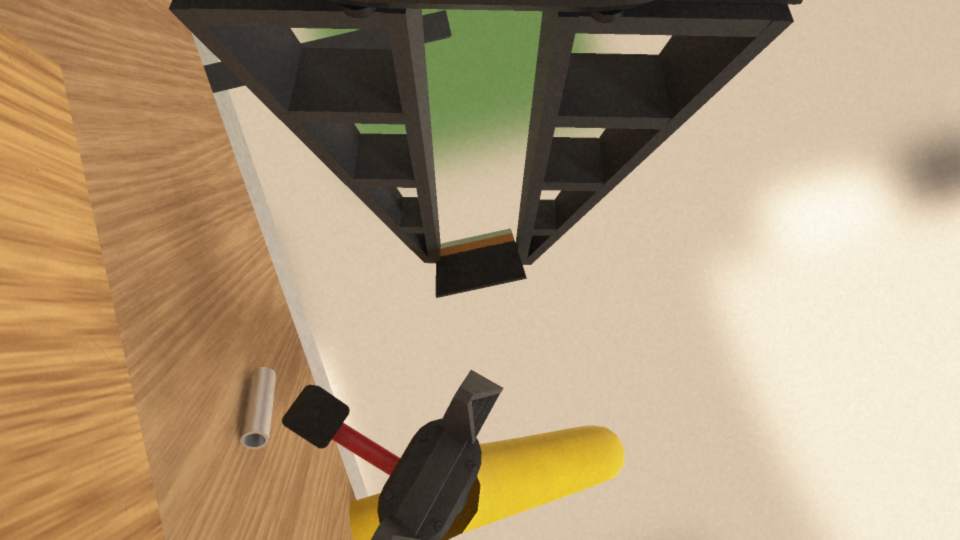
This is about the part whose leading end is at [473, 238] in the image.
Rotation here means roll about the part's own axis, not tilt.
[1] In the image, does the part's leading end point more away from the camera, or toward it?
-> Away

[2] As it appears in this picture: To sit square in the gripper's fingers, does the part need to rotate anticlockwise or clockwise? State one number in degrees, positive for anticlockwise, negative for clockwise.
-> -12.7

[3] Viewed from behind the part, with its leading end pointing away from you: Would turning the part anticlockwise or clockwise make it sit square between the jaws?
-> Clockwise

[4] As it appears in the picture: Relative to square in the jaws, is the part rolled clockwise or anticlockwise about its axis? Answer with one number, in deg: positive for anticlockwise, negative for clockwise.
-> 12.7

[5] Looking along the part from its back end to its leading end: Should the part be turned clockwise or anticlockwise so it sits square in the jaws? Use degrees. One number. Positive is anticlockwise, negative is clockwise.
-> -12.7
